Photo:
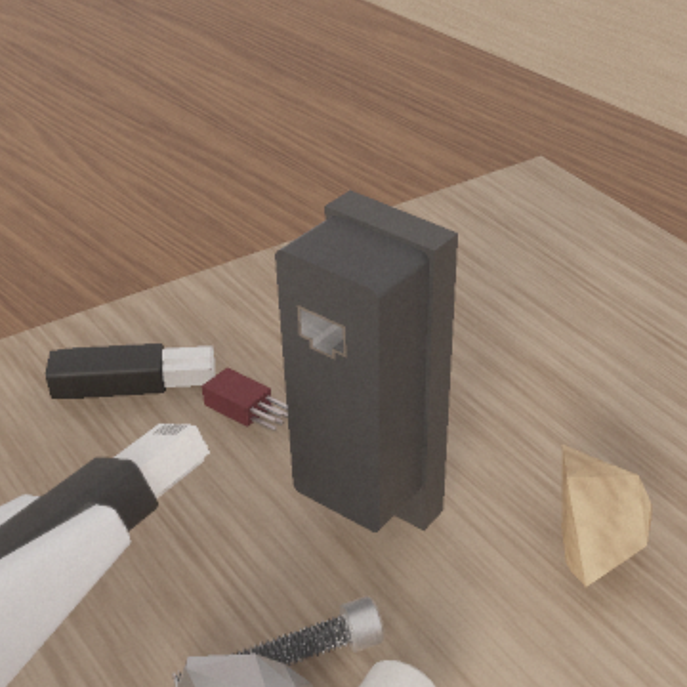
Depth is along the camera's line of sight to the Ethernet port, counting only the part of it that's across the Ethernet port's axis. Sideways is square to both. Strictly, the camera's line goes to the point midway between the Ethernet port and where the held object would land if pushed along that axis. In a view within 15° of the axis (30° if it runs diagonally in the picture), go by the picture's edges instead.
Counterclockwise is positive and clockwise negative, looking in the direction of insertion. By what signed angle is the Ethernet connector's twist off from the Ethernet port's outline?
+26°

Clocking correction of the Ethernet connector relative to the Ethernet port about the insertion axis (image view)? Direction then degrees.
CW 26 deg
